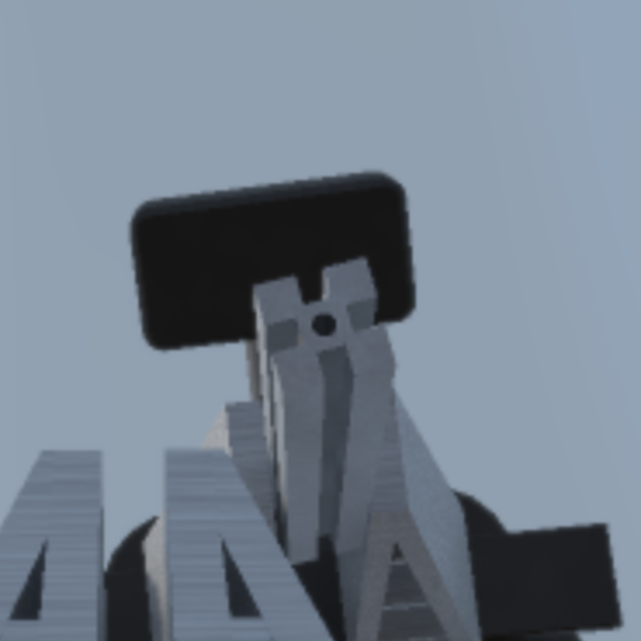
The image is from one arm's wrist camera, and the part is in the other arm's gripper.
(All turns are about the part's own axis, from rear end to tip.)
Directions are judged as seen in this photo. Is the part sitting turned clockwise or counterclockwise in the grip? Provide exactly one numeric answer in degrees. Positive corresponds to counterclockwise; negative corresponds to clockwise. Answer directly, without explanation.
9
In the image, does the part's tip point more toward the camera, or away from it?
Toward
